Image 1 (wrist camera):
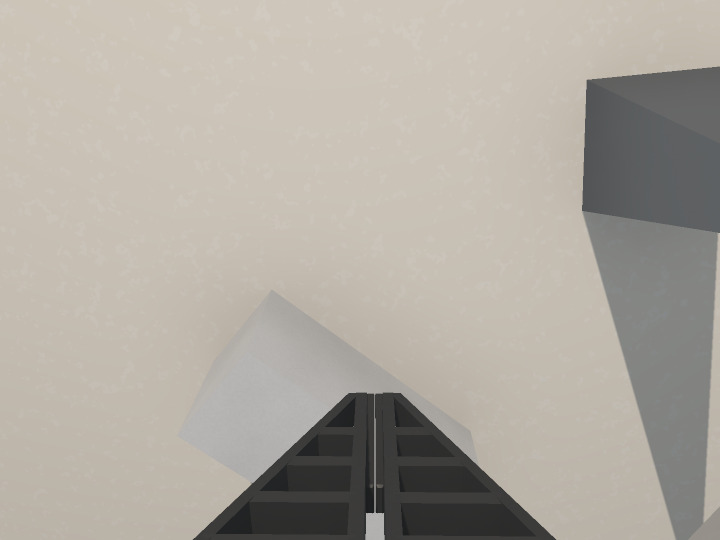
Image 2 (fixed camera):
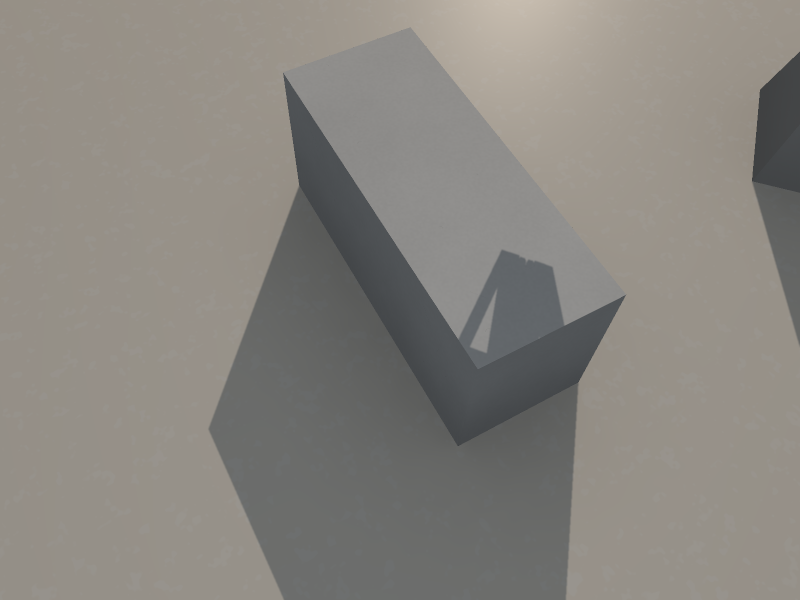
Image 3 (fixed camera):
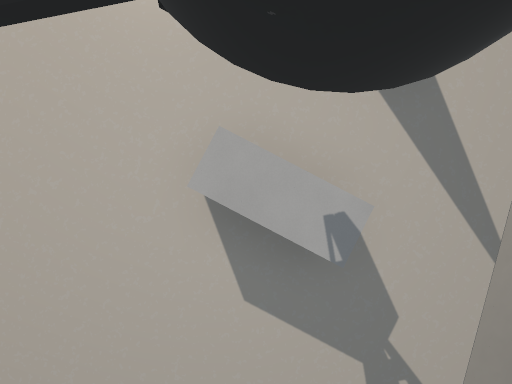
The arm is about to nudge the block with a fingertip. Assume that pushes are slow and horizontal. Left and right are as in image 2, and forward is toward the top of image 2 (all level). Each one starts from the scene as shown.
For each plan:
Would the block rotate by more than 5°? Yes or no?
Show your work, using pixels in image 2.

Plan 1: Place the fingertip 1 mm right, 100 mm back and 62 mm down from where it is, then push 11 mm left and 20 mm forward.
Center of mass: (433, 230)
Path: (580, 440) to (523, 358)
Looking along the push, its line passes 1 mm right of the center of mass.
That leaves almost no lever to turn it.
Answer: No

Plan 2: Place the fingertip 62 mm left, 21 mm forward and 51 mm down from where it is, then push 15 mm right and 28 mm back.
Center of mass: (433, 230)
Path: (319, 23) to (370, 94)
Looking along the push, its line passes 3 mm left of the center of mass.
That leaves almost no lever to turn it.
Answer: No

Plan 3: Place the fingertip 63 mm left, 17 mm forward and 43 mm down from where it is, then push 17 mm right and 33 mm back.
Center of mass: (433, 230)
Path: (315, 10) to (373, 96)
Looking along the push, its line passes 1 mm right of the center of mass.
That leaves almost no lever to turn it.
Answer: No
